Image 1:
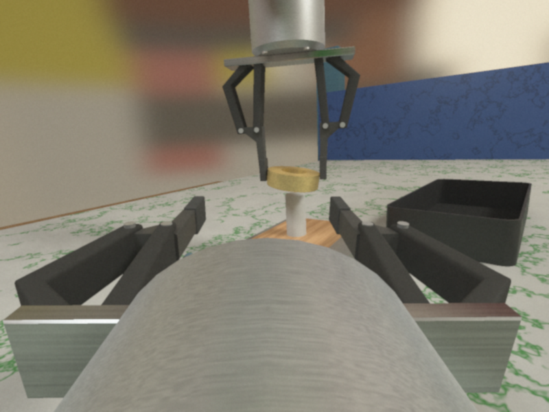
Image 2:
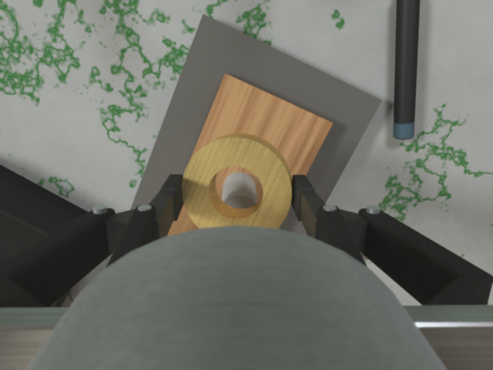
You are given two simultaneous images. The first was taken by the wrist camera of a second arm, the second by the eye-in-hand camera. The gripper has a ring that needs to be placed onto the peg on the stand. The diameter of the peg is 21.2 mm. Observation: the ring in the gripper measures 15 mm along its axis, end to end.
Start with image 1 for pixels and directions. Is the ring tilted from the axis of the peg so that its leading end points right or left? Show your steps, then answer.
Leading end at (292, 185)
10 mm back along its center line: (293, 175)
If it were straight, that would be at (291, 175)
The difference has a component of 1.5 px right
At about 1.03 px/mm, that's 1.5 / 1.03 = 1.5 mm
Its tail end leans asin(1.5 / 10) = 9° that way, so its leading end points left
Answer: Left
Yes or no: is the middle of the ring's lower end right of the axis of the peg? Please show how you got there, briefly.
Leading end at (292, 185), peg at (295, 194)
Gap along the axis ≈ 12.4 mm
Pushed straight on, it lands at (292, 198)
Its miss has a component of 2.3 px left
Scale that way ≈ 0.98 px/mm
Offset = 2.3 / 0.98 = 2.3 mm
Answer: No
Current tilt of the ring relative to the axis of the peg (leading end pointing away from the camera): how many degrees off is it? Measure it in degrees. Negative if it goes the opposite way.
4
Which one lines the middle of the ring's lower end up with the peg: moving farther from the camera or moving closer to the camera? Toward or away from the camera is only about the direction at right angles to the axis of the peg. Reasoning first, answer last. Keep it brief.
Image 1: leading end at (292, 185), peg at (295, 194)
Image 2: leading end at (240, 184), peg at (239, 214)
Let g be the gap along the axis, d the offset away from image 1's camera, and s the offset to the right in image 1
s ≈ -2.4 mm
In image 1 it looks 8.3 mm out along the axis: 0.98 g + 0.19 d = 8.3
In image 2 it looks -14.5 mm out along the axis: 0.4 g + 0.91 d + 0.08 s = -14.5
Solving: g = 12.6 mm, d = -21.3 mm
Answer: Farther
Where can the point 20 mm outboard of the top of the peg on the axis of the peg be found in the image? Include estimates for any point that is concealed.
(294, 175)
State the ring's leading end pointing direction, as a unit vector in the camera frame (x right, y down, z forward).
[-0.09, 0.95, 0.30]
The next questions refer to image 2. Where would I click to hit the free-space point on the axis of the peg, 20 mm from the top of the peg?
(239, 230)
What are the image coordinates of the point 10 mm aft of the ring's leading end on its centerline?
(237, 190)
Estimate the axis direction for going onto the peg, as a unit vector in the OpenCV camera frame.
[-0.02, -0.32, 0.95]
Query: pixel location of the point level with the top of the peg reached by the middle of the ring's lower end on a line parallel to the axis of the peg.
(240, 176)
